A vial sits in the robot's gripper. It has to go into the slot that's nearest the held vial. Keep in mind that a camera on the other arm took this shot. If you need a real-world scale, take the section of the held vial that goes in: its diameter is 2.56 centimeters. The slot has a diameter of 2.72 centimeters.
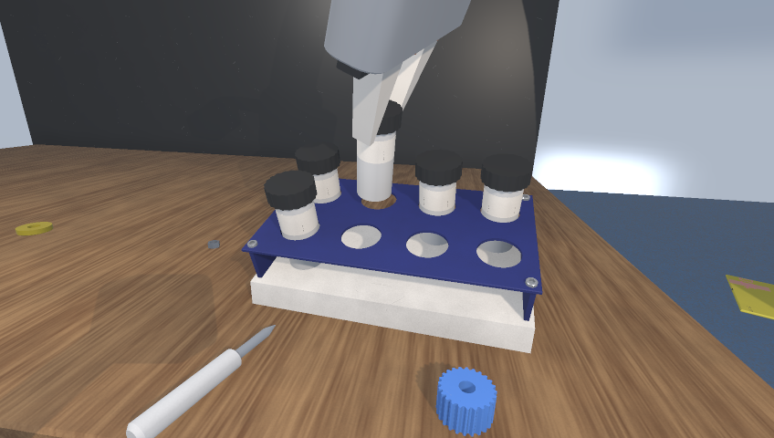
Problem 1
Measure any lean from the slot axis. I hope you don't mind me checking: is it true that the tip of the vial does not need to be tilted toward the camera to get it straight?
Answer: No

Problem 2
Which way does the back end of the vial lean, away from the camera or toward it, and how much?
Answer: Toward the camera, 3.6 degrees.

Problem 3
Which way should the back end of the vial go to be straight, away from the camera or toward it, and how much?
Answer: Away from the camera, 3.6 degrees.

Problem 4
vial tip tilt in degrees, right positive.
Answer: -5.8

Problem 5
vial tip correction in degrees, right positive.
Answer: 5.8

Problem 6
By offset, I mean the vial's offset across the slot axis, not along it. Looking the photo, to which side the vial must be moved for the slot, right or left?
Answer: Right

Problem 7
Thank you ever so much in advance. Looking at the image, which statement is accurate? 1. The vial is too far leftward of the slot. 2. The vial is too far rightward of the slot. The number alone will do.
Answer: 1

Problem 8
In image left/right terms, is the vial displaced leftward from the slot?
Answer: Yes
